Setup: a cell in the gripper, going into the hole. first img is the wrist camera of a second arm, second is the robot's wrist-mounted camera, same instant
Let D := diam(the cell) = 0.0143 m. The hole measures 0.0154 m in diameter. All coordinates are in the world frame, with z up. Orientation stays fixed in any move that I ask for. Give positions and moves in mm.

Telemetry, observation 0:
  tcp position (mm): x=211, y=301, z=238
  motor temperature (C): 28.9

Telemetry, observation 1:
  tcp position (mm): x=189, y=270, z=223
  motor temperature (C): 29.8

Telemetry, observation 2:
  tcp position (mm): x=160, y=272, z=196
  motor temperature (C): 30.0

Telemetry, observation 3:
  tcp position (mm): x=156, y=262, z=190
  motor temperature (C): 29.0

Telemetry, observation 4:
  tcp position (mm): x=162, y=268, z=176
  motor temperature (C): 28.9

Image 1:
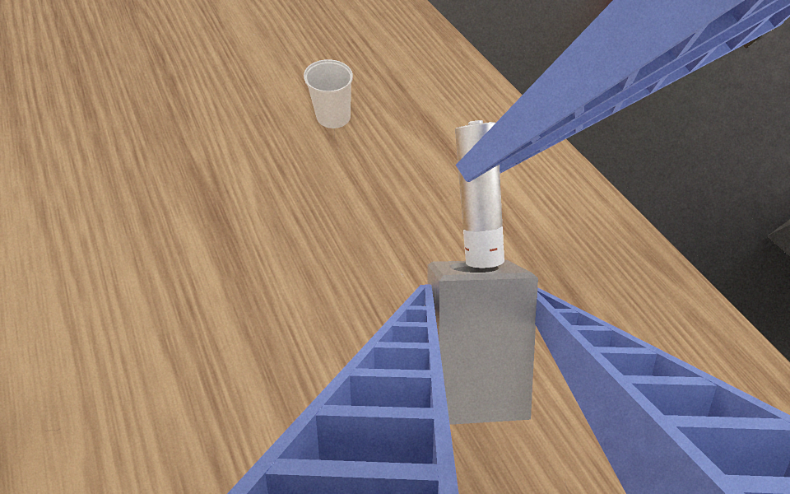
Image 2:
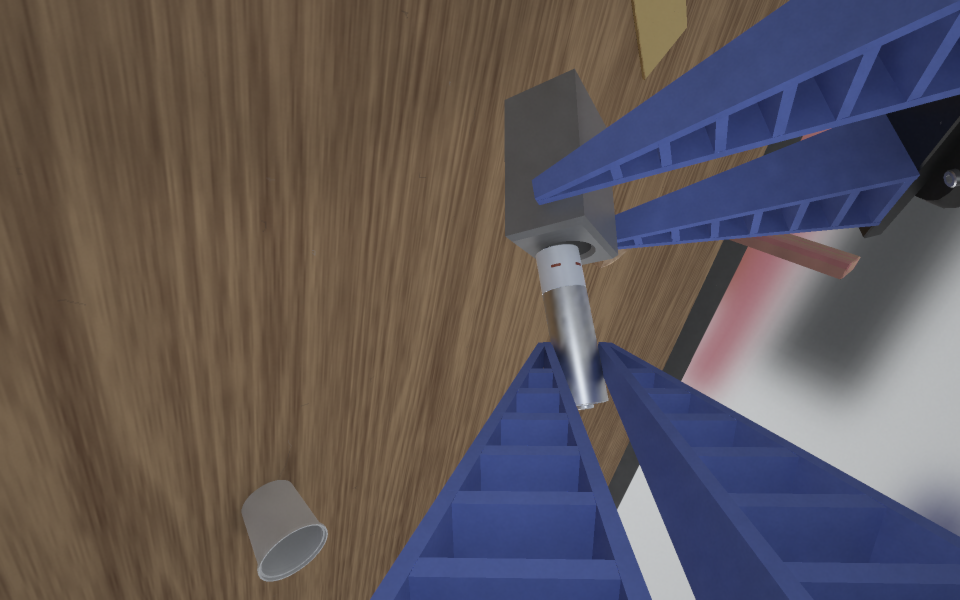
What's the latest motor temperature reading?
28.9 C

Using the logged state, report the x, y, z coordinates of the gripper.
x=162, y=268, z=176
